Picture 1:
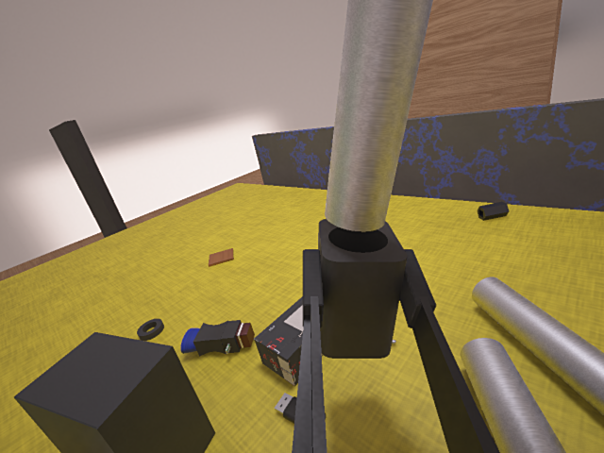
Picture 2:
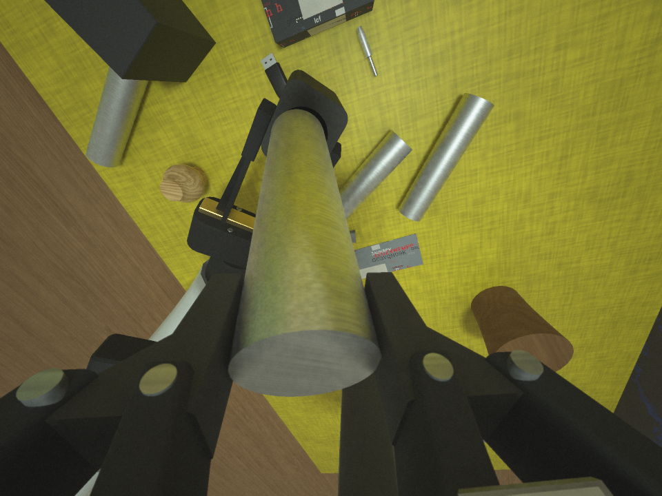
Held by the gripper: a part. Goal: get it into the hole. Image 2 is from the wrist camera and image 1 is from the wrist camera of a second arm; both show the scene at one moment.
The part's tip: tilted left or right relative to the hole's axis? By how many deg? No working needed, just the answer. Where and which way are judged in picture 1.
Left, 4°
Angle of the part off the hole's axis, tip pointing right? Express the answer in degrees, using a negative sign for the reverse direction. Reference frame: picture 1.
-4
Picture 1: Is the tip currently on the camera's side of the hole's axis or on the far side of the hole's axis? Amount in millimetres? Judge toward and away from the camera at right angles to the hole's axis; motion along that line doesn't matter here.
Camera's side, 0.6 mm
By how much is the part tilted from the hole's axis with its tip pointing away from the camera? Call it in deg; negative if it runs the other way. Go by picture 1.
2
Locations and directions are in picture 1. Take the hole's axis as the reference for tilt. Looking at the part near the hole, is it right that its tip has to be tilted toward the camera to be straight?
Yes
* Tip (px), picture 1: (354, 216)
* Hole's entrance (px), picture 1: (357, 237)
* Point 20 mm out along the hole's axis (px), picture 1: (360, 202)
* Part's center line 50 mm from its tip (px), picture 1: (370, 115)
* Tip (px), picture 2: (298, 138)
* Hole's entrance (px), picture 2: (302, 134)
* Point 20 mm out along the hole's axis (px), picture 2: (302, 144)
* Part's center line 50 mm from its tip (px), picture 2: (299, 179)
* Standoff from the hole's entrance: 12.2 mm
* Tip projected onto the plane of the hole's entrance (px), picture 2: (298, 132)
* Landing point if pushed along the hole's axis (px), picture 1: (352, 237)
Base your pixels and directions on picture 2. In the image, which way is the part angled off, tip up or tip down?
Tip up
